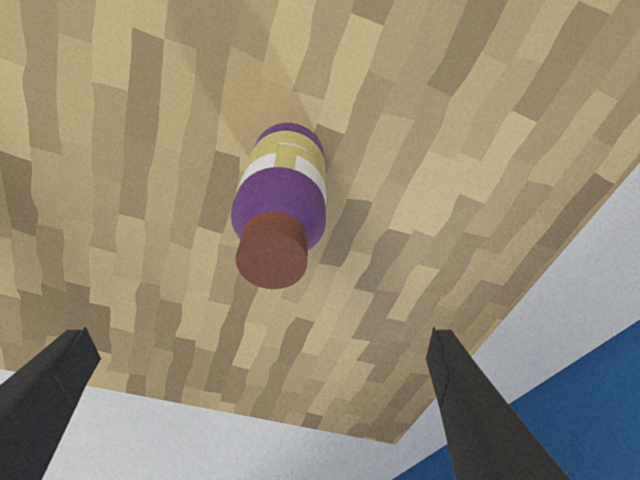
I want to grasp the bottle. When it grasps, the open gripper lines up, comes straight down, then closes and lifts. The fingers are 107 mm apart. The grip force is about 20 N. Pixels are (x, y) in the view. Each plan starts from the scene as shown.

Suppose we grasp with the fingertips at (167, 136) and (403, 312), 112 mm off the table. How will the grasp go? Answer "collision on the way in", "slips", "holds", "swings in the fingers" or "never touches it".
never touches it

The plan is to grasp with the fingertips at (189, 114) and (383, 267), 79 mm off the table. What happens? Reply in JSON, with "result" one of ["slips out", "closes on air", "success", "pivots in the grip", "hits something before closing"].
{"result": "slips out"}

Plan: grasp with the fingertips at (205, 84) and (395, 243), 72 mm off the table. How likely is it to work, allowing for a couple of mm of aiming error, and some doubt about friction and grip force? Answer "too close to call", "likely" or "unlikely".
unlikely

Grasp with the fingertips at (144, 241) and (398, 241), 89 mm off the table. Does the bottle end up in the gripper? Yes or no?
Yes

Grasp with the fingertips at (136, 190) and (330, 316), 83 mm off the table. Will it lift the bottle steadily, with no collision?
No

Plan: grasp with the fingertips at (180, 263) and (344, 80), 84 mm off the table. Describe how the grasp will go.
A finger catches its edge, and pushes it aside.

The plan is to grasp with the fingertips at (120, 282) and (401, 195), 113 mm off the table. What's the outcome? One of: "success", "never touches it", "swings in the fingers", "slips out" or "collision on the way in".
never touches it
